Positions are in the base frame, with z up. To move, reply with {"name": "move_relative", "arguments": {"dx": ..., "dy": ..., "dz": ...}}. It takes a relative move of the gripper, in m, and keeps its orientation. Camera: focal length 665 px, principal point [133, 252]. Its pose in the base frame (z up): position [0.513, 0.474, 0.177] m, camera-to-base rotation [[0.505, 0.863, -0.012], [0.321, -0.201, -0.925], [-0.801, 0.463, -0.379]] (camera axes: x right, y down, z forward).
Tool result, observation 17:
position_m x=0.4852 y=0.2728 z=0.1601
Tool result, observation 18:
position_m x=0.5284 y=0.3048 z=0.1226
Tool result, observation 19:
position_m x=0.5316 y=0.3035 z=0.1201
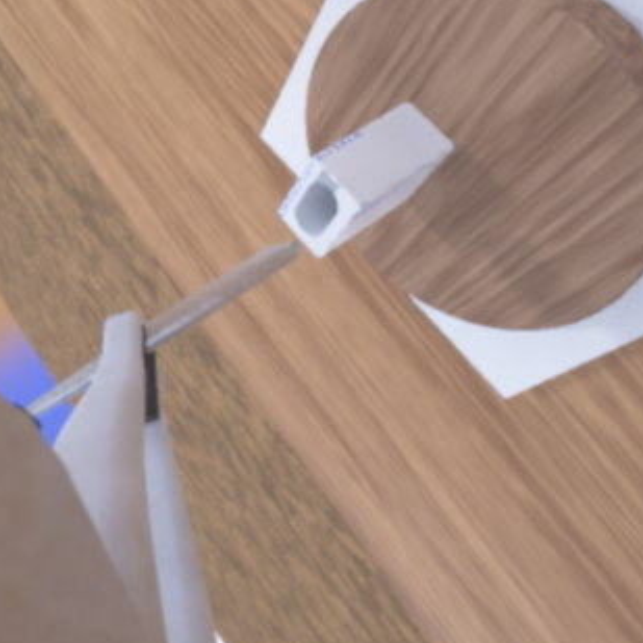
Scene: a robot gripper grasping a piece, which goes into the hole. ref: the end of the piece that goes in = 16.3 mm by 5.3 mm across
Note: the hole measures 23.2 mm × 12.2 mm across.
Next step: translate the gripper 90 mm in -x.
{"name": "move_relative", "arguments": {"dx": -0.0900, "dy": 0.0000, "dz": 0.0000}}
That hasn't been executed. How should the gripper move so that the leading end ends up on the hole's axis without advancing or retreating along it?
{"name": "move_relative", "arguments": {"dx": -0.0051, "dy": -0.0019, "dz": 0.0000}}
